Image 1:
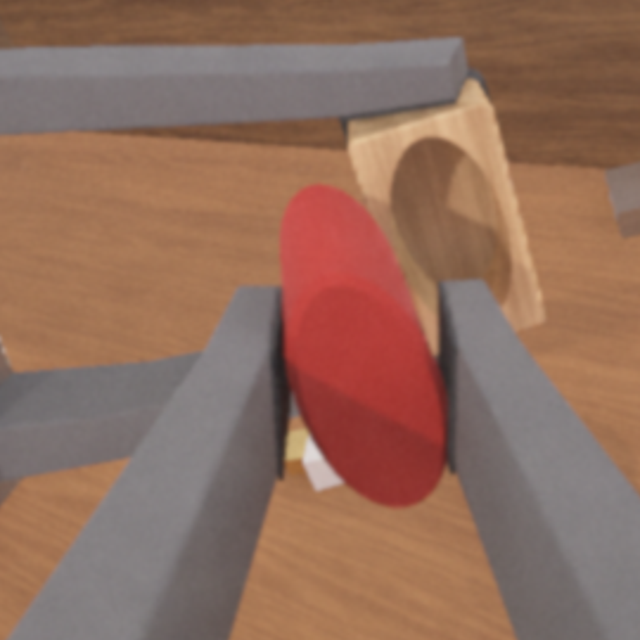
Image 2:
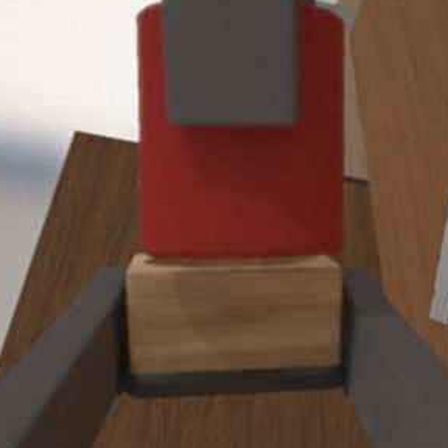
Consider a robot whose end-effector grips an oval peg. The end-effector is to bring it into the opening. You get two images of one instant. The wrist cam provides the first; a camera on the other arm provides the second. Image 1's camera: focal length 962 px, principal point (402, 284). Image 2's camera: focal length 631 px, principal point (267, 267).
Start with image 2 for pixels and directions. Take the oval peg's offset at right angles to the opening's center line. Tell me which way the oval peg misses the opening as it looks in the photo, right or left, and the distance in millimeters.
Right, 2 millimeters
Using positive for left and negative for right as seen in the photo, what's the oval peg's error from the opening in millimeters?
-2 mm
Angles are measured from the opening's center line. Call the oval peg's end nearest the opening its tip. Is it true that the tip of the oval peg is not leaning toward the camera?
No
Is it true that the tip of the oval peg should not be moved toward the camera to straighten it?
Yes
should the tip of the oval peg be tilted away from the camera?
yes
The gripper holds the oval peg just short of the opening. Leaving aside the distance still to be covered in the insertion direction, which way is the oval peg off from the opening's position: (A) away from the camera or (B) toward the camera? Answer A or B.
B
